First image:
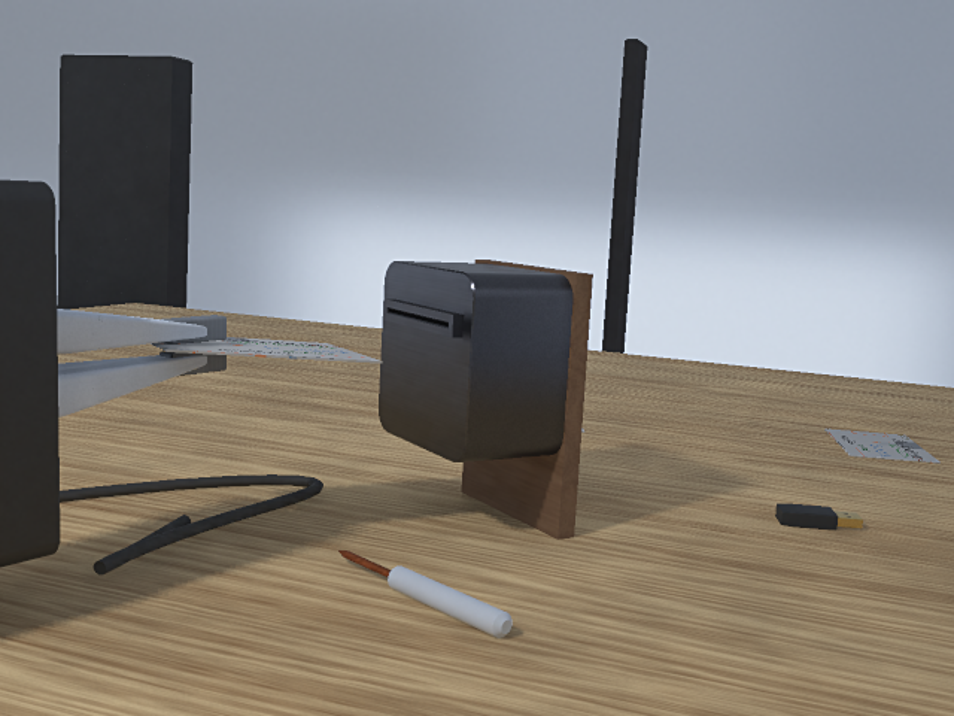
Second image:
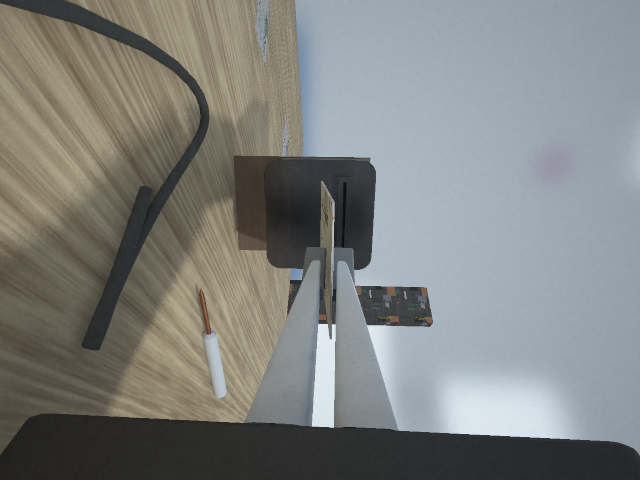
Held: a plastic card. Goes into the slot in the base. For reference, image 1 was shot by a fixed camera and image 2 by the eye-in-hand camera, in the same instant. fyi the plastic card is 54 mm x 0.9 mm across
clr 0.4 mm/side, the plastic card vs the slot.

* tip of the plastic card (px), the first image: [353, 352]
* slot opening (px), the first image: [416, 317]
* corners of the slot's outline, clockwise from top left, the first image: [388, 308], [447, 323], [447, 327], [387, 312]
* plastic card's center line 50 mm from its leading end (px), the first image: [238, 346]
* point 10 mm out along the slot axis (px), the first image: [395, 317]
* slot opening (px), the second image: [343, 221]
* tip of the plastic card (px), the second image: [321, 224]
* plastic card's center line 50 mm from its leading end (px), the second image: [326, 247]
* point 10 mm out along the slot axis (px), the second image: [344, 224]
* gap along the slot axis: 26.5 mm
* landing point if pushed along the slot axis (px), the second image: [322, 216]
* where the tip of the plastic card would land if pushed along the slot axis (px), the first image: [410, 351]
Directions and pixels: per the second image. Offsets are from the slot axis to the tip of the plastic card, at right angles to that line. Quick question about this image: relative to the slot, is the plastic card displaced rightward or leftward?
It's displaced leftward.
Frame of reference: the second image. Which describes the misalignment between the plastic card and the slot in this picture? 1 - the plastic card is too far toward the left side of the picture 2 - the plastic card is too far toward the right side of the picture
1
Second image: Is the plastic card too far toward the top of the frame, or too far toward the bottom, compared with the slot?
Too far toward the top
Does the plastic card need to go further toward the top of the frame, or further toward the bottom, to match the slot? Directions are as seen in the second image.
Further toward the bottom
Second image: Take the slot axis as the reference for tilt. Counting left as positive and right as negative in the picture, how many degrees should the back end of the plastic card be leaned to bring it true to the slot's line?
4°
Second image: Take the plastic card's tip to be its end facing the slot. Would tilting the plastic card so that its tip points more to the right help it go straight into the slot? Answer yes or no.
yes
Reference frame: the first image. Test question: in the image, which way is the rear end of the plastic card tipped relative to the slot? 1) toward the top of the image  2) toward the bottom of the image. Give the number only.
1
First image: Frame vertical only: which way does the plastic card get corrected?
Toward the top
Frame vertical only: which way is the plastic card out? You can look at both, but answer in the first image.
Toward the bottom
